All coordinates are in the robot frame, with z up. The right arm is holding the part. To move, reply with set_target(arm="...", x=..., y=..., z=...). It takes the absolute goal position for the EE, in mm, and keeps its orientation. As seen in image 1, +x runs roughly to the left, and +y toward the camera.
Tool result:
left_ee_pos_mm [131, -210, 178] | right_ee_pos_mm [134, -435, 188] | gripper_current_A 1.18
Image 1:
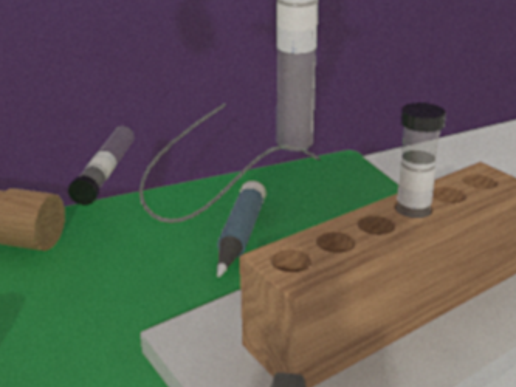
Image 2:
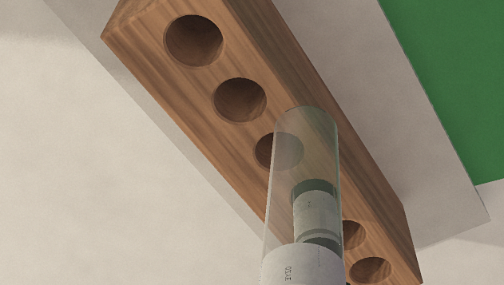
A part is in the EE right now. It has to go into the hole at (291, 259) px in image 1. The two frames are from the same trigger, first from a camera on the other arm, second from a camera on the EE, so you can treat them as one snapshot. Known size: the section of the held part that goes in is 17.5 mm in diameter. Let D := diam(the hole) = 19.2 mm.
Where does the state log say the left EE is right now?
[131, -210, 178]
